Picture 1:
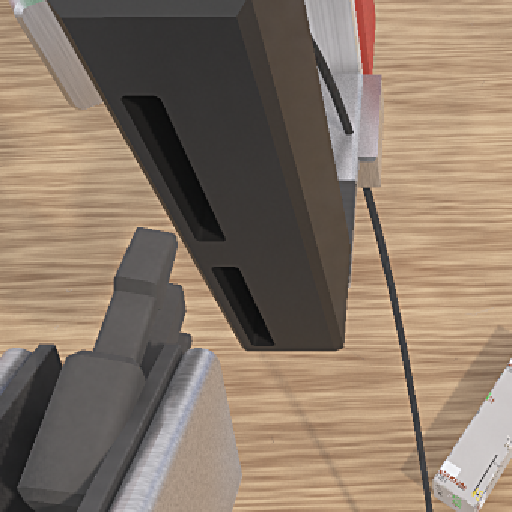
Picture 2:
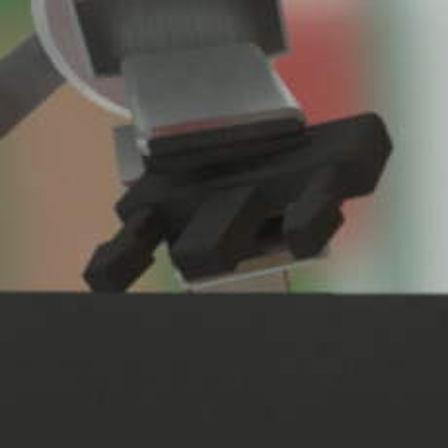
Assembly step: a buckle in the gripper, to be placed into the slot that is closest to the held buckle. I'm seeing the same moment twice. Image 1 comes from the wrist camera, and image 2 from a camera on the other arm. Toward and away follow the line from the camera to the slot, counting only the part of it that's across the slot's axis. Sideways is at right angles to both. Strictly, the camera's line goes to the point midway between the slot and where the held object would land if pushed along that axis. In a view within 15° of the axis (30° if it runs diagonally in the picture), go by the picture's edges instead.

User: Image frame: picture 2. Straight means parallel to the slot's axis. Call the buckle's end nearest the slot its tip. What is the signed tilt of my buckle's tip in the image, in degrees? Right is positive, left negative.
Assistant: 4°

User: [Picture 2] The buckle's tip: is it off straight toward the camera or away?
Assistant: Away, by 2°.

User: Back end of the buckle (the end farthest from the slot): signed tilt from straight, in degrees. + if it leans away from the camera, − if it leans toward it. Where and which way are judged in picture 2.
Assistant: -2°

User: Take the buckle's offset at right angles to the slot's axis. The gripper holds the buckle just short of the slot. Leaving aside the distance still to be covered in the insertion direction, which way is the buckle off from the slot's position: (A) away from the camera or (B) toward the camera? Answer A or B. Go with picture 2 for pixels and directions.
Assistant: A
